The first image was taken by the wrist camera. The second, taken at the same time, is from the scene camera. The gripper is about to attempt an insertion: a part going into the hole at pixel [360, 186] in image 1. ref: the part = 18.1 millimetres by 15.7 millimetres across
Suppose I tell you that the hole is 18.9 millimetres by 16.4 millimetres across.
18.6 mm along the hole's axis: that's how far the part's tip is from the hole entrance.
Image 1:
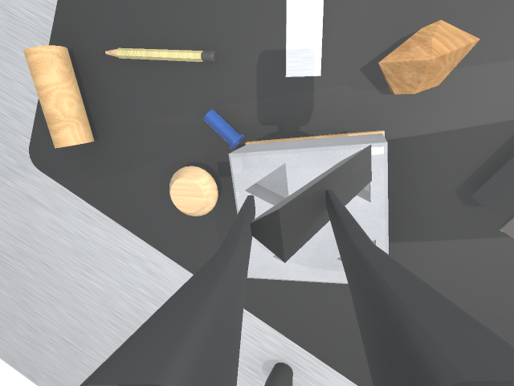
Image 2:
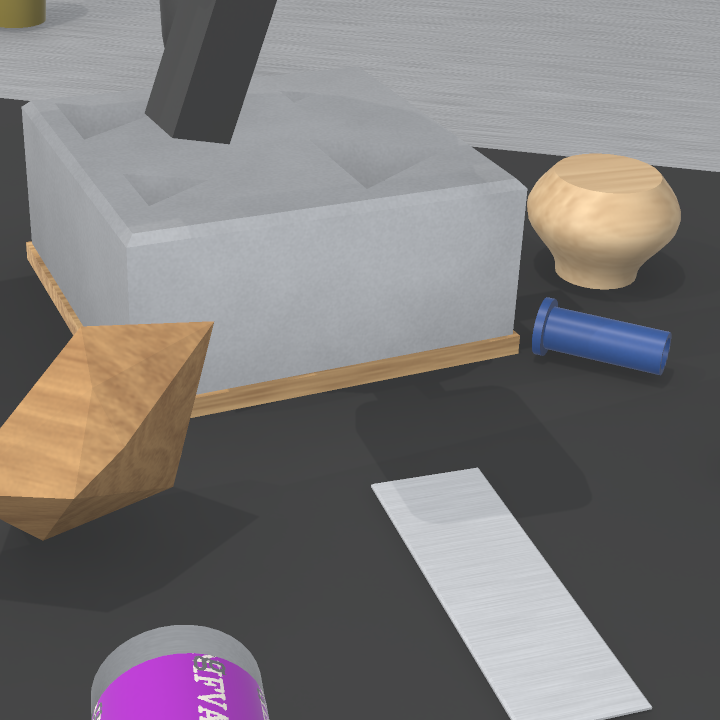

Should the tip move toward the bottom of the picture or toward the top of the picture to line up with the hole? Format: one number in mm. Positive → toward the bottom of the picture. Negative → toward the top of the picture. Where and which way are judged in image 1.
17.9
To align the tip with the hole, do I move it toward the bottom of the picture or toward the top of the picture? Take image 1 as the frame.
down
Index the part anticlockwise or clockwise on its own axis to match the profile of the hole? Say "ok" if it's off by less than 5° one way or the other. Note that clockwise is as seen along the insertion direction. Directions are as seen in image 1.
ok
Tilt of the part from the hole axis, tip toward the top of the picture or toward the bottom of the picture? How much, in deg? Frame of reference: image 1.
6° up
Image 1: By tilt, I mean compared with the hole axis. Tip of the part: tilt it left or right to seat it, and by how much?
Left by 20°
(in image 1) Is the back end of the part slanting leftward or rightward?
It slants leftward.
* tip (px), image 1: (360, 162)
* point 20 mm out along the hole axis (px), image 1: (360, 198)
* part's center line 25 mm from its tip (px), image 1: (339, 178)
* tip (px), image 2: (182, 131)
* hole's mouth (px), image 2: (160, 186)
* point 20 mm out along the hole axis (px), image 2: (157, 96)
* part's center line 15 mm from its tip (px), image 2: (205, 58)
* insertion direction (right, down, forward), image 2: [-0.04, 0.87, 0.48]
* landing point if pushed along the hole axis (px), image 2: (184, 218)
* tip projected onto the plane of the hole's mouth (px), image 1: (360, 154)
